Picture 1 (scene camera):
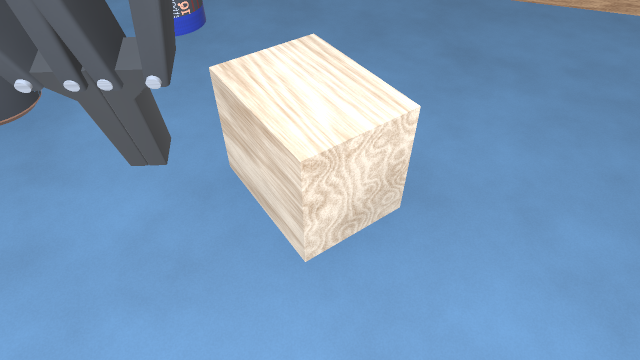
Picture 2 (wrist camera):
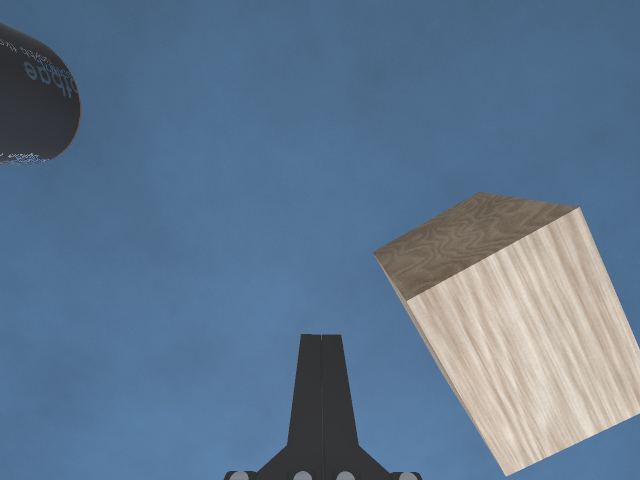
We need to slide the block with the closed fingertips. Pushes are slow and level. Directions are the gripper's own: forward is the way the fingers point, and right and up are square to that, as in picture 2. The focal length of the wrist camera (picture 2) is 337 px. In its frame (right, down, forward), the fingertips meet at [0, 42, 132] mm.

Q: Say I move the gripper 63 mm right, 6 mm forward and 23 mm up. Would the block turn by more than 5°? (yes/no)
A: yes
